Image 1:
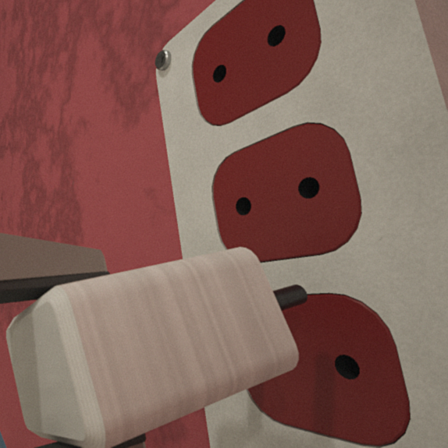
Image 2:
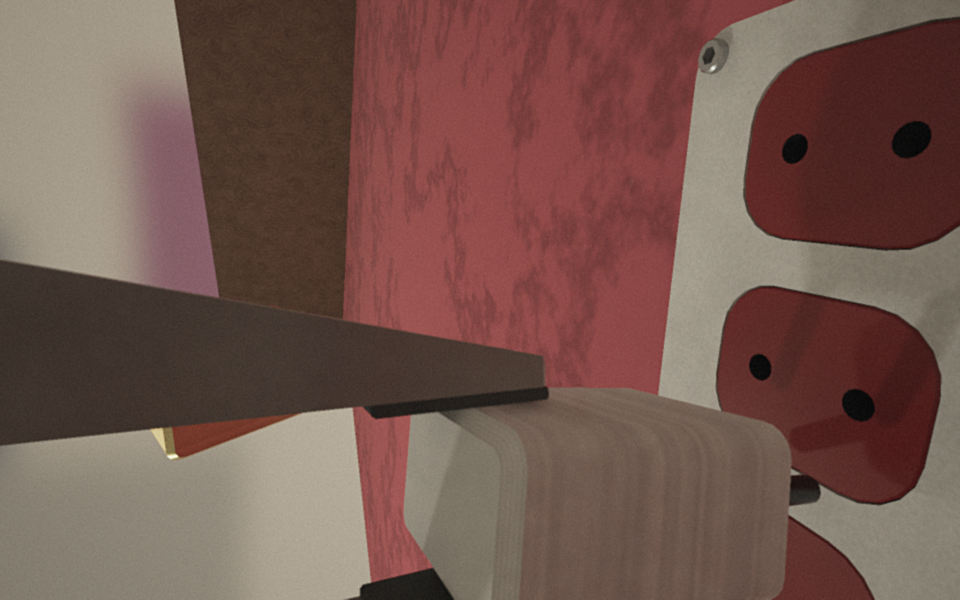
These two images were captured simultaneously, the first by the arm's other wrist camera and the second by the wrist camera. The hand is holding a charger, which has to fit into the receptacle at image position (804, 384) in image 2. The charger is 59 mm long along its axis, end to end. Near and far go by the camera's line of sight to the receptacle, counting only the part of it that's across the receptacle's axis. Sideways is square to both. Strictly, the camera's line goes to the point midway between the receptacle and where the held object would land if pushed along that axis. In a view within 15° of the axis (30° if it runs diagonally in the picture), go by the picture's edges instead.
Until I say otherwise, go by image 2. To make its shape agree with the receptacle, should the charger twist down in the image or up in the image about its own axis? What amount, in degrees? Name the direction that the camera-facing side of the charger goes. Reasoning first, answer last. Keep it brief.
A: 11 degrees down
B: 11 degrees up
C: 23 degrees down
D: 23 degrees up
Across its tip, its midline runs from [755, 482] to [756, 458]
Matched to the receptacle, that would run from [753, 481] to [758, 459]
So it's rolled about 11° up in the image
=> A

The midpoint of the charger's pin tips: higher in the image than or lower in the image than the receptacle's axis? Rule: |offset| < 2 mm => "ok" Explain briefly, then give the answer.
Tip at [755, 470], receptacle at [804, 384]
Gap along the axis ≈ 9.0 mm
Pushed straight in, it lands at [794, 463]
Its miss has a component of 78.4 px down in the image
Scale that way ≈ 5.94 px/mm
Offset = 78.4 / 5.94 = 13.2 mm
=> Lower

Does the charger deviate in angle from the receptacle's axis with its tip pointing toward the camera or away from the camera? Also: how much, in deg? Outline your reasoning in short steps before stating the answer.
Tip at [755, 470]
50 mm back along its center line: [500, 489]
If it were straight, that would be at [488, 514]
The difference has a component of 12.9 px toward the camera
At about 2.32 px/mm, that's 12.9 / 2.32 = 5.6 mm
Its back end leans asin(5.6 / 50) = 6° that way, so its tip points away from the camera
=> 6 degrees away

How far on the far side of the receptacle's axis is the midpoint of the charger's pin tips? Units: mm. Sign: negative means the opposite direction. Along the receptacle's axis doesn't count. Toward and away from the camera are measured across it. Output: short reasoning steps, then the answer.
Image 2: tip at [755, 470], receptacle at [804, 384]
Image 1: tip at [266, 302], receptacle at [305, 362]
Let g be the gap along the axis, d the offset away from image 2's camera, and s the offset downward in image 2
s ≈ 13.2 mm
In image 2 it looks 10.2 mm out along the axis: 0.64 g + 0.76 d - 0.07 s = 10.2
In image 1 it looks 2.2 mm out along the axis: 0.59 g - 0.79 d + 0.18 s = 2.2
Solving: g = 9.1 mm, d = 7.0 mm
=> 7.0

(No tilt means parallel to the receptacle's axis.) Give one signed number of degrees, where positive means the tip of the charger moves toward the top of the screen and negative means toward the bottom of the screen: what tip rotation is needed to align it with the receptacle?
4

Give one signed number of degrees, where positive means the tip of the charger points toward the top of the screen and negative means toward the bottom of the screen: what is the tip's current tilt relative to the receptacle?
-4

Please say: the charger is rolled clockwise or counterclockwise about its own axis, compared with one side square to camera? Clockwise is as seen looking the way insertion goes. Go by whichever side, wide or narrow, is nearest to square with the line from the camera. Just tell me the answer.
Clockwise

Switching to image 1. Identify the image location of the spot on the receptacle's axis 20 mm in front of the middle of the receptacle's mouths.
[248, 377]

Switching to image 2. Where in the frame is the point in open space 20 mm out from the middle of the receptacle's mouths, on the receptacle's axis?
[714, 393]

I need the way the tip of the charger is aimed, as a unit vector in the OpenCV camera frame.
[0.91, 0.08, 0.40]

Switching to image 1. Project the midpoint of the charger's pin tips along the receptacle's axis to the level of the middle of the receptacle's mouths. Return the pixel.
[290, 299]

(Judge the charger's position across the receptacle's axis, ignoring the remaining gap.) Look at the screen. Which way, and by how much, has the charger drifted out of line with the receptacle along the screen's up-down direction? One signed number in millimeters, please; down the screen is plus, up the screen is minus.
-14.7 mm

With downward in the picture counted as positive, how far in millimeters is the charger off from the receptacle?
-14.7 mm
